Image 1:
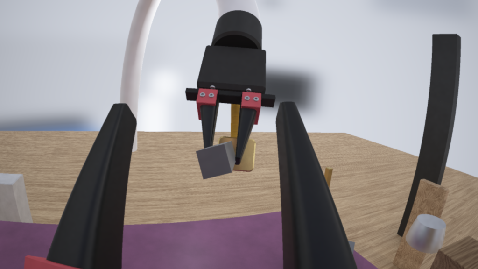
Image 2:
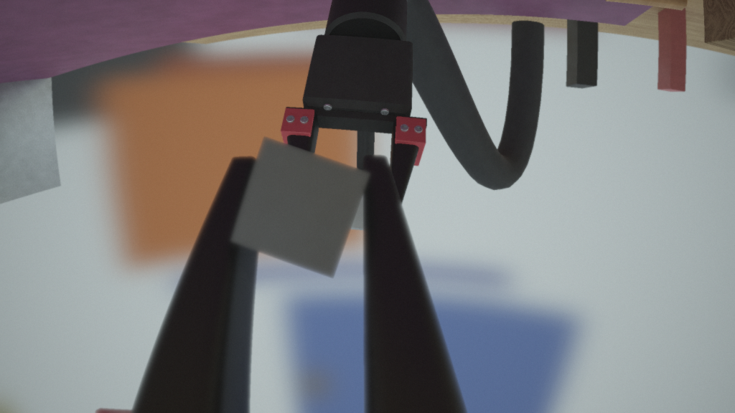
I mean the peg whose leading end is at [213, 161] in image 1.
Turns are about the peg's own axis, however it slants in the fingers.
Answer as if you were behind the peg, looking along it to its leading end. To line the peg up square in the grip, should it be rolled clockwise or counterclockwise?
Counterclockwise

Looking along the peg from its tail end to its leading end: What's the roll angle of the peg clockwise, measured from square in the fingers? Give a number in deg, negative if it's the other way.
19

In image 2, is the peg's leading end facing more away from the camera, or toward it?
Away
